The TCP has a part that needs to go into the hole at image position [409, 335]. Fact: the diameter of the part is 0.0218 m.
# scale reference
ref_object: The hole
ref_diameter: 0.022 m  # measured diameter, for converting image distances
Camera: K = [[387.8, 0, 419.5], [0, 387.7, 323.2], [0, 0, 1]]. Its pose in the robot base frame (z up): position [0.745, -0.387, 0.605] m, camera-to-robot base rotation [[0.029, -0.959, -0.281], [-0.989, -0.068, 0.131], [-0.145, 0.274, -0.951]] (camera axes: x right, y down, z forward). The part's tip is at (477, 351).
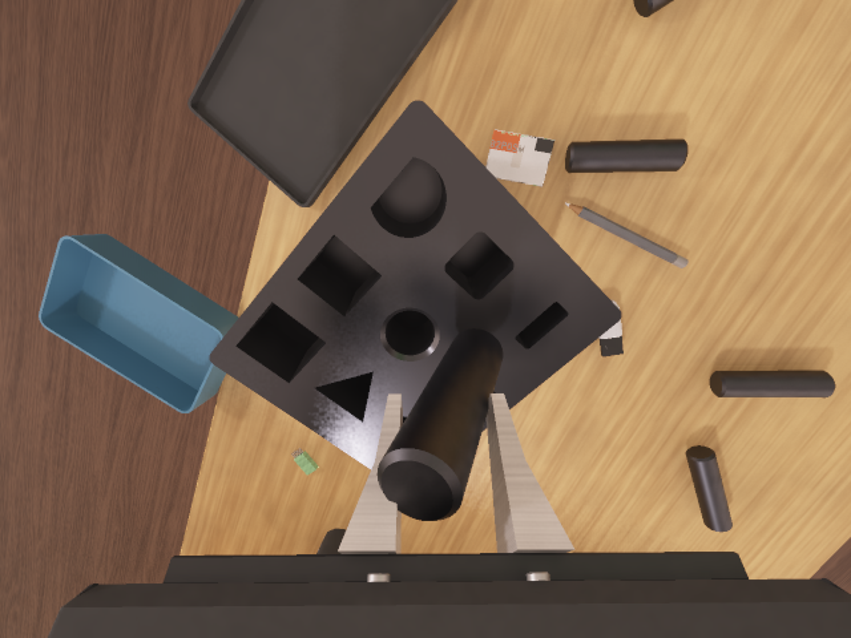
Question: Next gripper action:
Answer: Tilt the part's rear end 18 deg to the right and 4 deg further from the camera, pivoting on its tip. Move the part 28 mm to the left and 6 mm nearer to the camera. Then slide it straight in.
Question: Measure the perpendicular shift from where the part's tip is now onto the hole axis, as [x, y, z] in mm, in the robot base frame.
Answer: [1.6, 27.8, 4.5]
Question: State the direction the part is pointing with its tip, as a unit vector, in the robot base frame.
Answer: [0.11, -0.17, -0.98]
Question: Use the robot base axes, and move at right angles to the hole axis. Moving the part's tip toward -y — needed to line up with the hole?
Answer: no
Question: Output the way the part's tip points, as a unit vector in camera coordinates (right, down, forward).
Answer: [0.31, -0.36, 0.88]
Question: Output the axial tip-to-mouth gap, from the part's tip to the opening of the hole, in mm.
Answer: 10 mm
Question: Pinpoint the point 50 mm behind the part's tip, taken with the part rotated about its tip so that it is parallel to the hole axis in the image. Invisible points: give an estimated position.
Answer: (500, 430)
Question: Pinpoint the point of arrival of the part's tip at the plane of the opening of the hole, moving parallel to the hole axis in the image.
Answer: (474, 340)
